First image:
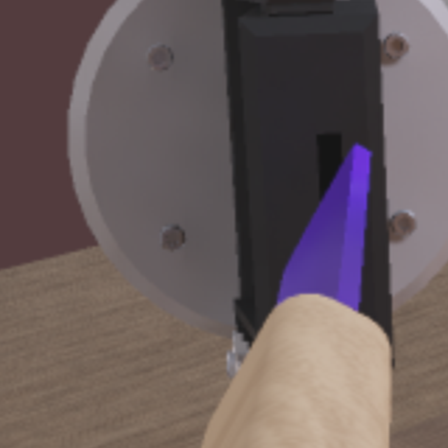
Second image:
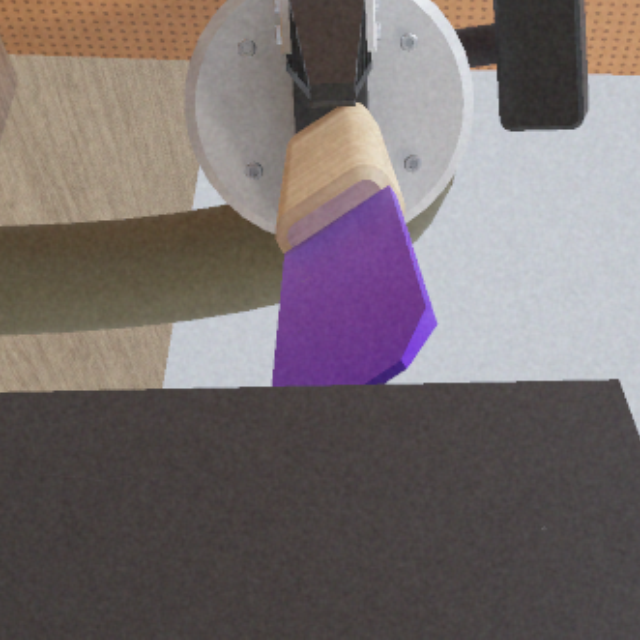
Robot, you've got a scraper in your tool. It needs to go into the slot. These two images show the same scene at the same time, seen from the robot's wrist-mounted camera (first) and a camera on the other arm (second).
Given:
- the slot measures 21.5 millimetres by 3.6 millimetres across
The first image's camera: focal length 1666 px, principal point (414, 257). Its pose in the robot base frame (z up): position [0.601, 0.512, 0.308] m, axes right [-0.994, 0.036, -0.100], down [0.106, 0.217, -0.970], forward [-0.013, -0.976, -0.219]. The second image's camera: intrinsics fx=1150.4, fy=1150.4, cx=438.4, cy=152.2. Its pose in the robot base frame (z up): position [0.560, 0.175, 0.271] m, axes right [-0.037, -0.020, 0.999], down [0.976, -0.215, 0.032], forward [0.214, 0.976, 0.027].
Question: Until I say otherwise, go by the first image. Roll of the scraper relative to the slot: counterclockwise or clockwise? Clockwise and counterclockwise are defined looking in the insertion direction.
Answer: Clockwise
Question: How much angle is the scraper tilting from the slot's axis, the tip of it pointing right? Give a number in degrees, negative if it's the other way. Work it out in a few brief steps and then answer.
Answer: Tip at (329, 196)
50 mm back along its center line: (310, 317)
If it were straight, that would be at (321, 268)
The difference has a component of 12.1 px left
At about 9.12 px/mm, that's 12.1 / 9.12 = 1.3 mm
Its rear end leans asin(1.3 / 50) = 1° that way, so its tip points right
Answer: 1
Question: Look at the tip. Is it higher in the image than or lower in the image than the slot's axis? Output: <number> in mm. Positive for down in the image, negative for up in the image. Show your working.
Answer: Tip at (329, 196), slot at (332, 206)
Gap along the axis ≈ 13.4 mm
Pushed straight in, it lands at (330, 182)
Its miss has a component of 24.1 px up in the image
Scale that way ≈ 6.73 px/mm
Offset = 24.1 / 6.73 = 3.6 mm
Answer: -3.6
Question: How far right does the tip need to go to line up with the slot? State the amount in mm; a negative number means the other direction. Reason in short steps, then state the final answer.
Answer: Tip at (329, 196), slot at (332, 206)
Gap along the axis ≈ 13.4 mm
Pushed straight in, it lands at (330, 182)
Its miss has a component of 1.4 px left
Scale that way ≈ 6.81 px/mm
Offset = 1.4 / 6.81 = 0.2 mm
Answer: 0.2
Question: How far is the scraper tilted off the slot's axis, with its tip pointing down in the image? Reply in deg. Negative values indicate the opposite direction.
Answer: -6
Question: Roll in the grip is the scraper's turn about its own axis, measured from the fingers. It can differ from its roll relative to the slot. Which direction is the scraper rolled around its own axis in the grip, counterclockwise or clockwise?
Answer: Clockwise
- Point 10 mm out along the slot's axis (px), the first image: (331, 217)
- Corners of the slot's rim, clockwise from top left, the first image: (316, 133), (341, 132), (348, 277), (324, 278)
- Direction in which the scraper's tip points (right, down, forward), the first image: [-0.01, -0.30, 0.95]
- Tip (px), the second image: (356, 395)
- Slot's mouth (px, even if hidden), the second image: (304, 459)
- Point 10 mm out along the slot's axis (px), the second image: (316, 410)
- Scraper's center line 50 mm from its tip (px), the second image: (344, 261)
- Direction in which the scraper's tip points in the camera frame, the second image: [0.10, 0.18, -0.98]
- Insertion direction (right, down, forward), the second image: [0.00, 0.21, -0.98]
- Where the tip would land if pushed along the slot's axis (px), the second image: (344, 458)
